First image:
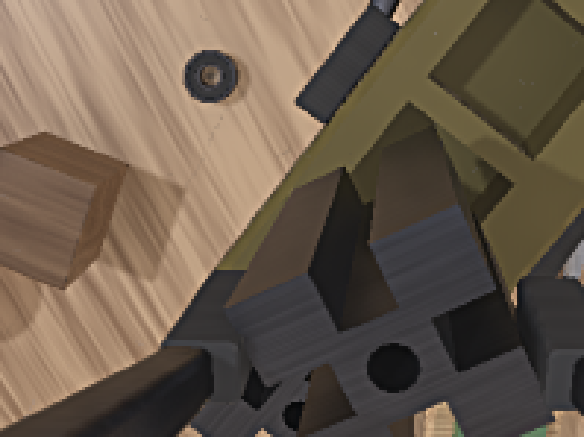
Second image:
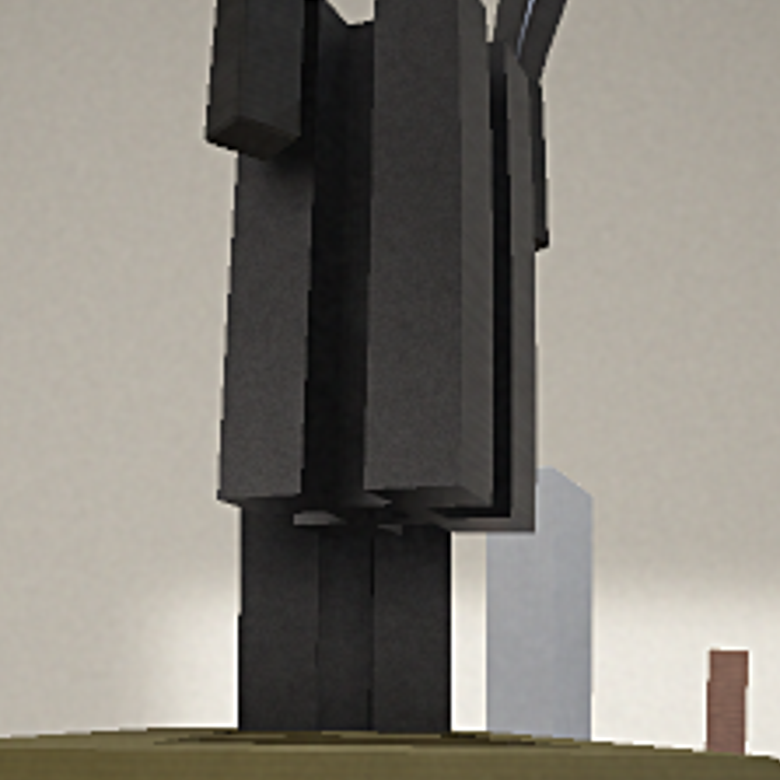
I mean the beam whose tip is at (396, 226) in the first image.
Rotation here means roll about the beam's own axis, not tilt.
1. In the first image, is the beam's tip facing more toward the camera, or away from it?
away
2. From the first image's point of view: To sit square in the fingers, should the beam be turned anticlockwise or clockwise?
clockwise
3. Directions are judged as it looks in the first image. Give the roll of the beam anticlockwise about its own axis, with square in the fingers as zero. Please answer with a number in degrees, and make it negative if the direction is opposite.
+26
